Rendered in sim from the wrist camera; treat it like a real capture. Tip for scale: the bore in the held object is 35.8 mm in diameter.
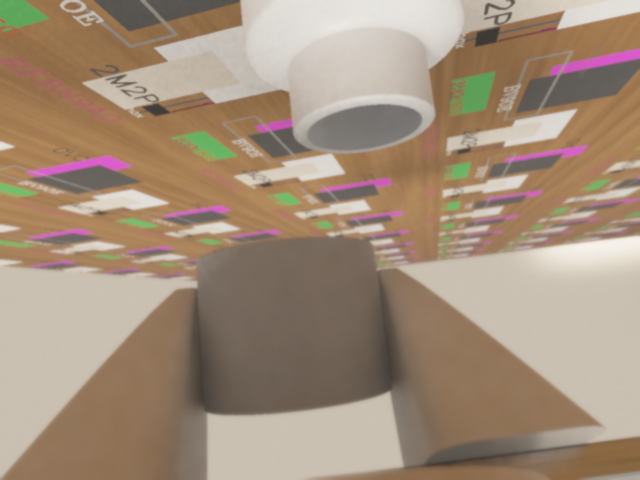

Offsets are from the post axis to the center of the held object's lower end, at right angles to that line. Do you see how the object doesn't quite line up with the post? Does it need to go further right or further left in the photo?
It needs to go further right.
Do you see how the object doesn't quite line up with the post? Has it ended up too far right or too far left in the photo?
It's ended up too far left.
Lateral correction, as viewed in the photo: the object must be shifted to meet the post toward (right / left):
Right
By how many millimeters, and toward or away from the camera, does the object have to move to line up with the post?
3.1 mm away from the camera.
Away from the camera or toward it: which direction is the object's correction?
Away from the camera.
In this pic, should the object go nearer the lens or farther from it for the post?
Farther
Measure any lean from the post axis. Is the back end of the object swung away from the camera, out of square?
No
